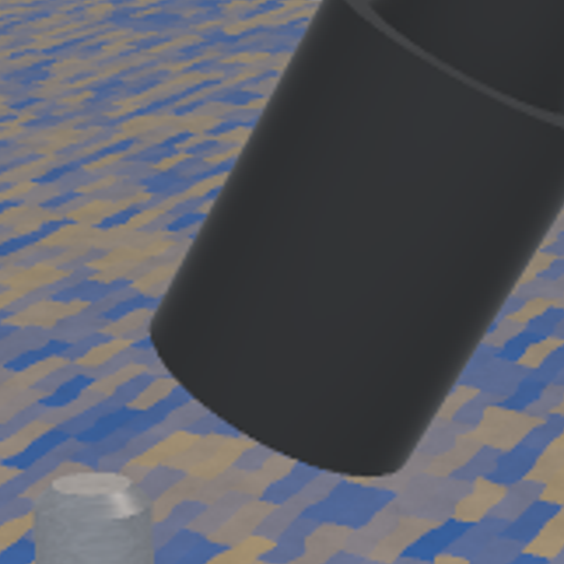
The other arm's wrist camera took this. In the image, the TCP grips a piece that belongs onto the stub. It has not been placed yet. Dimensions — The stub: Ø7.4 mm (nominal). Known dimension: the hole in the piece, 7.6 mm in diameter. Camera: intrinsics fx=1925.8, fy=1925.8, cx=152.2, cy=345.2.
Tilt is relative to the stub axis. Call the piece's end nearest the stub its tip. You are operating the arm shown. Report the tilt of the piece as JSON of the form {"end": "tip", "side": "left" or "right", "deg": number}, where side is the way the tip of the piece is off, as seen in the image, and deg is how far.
{"end": "tip", "side": "left", "deg": 28}
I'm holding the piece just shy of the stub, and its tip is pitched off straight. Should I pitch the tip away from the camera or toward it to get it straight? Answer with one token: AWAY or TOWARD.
TOWARD
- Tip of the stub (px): x=91, y=483
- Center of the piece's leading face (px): x=277, y=391
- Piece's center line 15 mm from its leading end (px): x=400, y=177
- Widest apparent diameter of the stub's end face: 79 px
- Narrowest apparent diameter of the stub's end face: 22 px
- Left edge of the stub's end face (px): x=52, y=484
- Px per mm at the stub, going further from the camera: 4.7
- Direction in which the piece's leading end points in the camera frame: [-0.44, 0.82, 0.37]
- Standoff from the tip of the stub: 6.0 mm
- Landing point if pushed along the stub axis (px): x=279, y=487
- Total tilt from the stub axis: 30 degrees
